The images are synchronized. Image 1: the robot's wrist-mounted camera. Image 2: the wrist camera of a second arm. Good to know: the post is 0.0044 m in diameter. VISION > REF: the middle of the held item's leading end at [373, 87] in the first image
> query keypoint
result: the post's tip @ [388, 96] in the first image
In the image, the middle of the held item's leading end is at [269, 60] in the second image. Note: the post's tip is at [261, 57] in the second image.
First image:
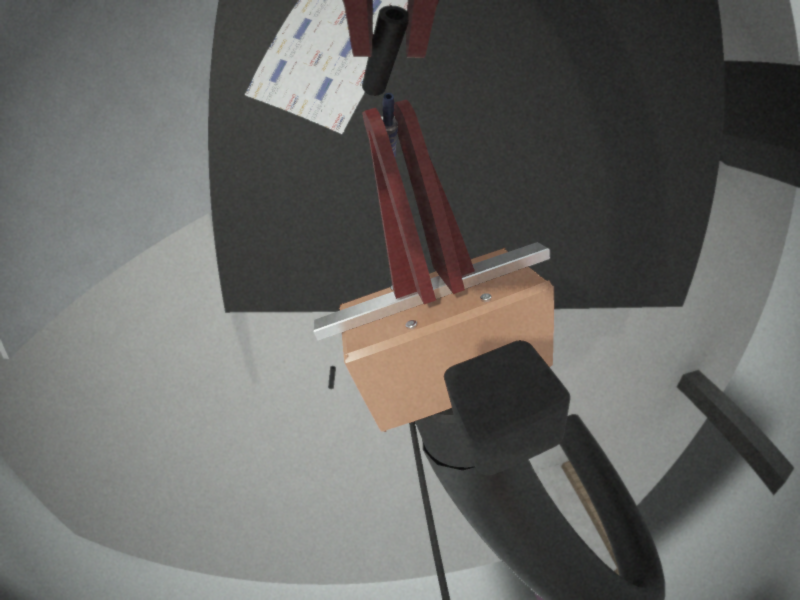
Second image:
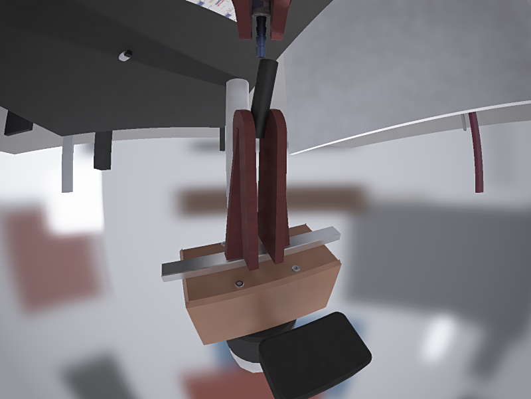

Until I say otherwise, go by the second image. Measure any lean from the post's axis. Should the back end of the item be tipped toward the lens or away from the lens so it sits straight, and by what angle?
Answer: Away from the lens, 3°
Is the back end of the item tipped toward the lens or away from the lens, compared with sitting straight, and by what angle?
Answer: Toward the lens, 3°
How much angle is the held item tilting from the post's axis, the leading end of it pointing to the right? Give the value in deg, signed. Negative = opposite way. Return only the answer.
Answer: 10
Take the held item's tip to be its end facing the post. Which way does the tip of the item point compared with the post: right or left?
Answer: Right
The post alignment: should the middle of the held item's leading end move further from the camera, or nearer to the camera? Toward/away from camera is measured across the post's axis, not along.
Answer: Nearer
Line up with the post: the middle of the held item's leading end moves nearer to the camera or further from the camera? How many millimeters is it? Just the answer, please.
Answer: Nearer, 5.2 mm
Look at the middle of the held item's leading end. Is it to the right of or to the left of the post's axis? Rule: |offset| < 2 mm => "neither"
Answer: Right
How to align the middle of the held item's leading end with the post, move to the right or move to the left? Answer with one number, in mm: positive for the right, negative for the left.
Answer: -3.5
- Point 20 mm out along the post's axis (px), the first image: [389, 60]
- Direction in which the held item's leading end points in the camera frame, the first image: [-0.20, -0.03, 0.98]
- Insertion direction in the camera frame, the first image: [-0.03, -0.04, 1.00]
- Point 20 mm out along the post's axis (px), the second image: [260, 103]
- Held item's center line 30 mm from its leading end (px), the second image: [257, 125]
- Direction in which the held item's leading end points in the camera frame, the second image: [0.17, -0.88, -0.44]
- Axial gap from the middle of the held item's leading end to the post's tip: 0.8 mm
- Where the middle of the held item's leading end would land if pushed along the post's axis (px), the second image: [269, 59]
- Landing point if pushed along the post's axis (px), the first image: [373, 88]
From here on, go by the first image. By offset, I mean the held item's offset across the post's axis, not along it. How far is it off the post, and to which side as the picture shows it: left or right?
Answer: 5.0 mm to the left
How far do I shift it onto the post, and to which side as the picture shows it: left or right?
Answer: 5.0 mm to the right
